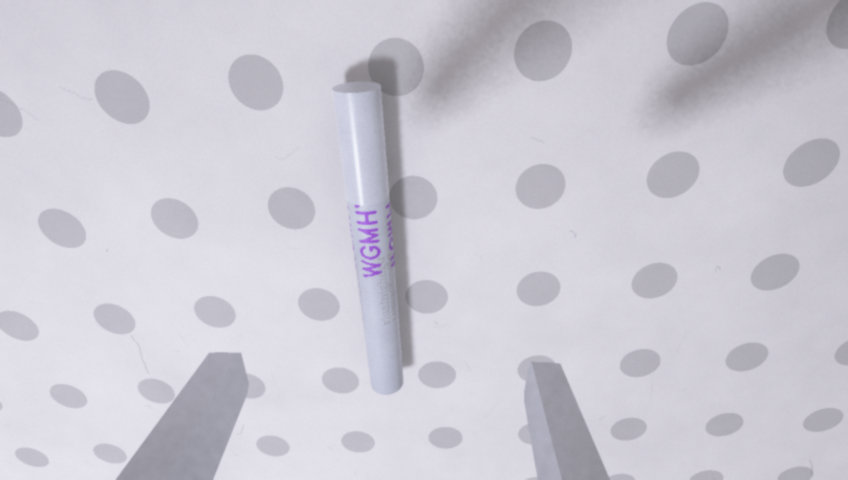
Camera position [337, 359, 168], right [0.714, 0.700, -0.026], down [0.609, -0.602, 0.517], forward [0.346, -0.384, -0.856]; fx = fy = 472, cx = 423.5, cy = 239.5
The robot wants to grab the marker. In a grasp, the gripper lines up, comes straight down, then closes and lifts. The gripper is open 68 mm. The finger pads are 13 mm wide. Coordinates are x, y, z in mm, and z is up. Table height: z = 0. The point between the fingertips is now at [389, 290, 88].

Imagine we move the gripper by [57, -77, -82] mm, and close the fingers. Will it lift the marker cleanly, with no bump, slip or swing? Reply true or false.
true

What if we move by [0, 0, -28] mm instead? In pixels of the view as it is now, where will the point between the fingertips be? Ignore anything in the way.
[394, 301]

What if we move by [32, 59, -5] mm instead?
[666, 300]
